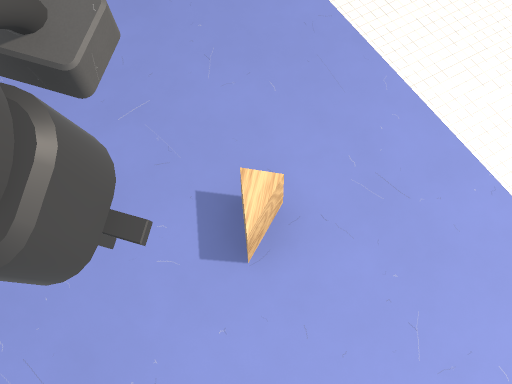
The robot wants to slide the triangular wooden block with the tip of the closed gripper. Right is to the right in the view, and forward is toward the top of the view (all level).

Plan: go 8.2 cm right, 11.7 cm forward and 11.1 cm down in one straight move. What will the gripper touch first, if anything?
Nothing
